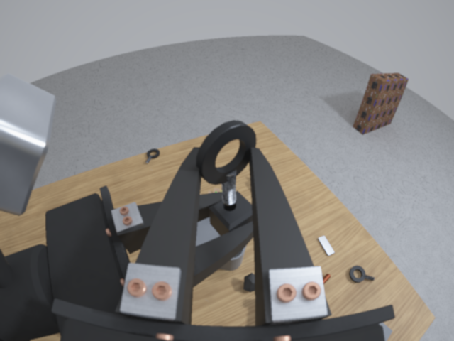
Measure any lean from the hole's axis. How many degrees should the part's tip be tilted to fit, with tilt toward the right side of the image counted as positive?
-2.1°
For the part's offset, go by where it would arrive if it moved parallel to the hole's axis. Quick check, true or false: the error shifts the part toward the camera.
True
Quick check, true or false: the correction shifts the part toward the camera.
False
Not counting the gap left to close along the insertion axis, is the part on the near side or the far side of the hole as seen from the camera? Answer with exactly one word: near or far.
near
